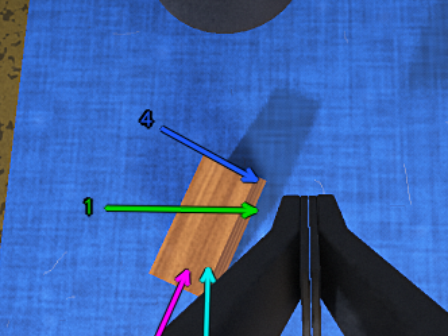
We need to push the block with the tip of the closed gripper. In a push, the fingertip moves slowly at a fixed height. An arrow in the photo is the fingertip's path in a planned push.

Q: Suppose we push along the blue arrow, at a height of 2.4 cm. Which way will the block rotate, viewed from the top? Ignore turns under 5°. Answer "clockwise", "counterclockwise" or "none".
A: clockwise
